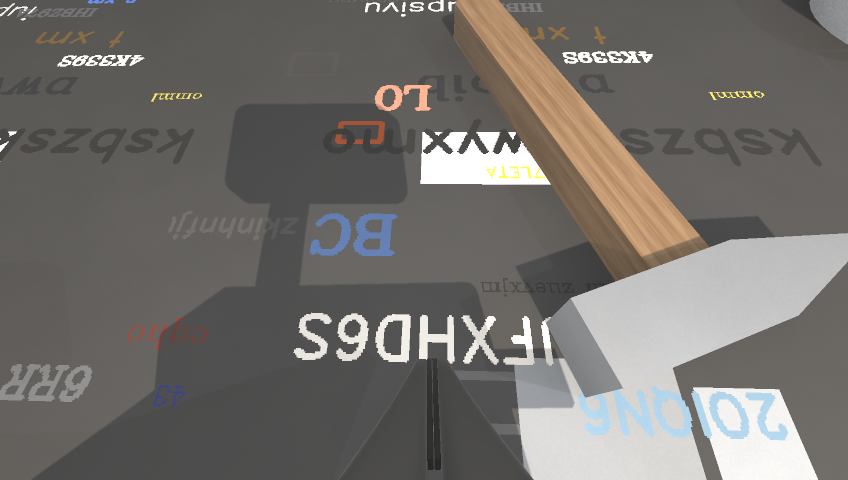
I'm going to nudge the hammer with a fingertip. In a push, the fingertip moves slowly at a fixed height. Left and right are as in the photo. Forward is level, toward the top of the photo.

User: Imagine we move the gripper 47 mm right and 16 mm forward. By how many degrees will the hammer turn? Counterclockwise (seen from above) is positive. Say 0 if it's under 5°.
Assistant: 0
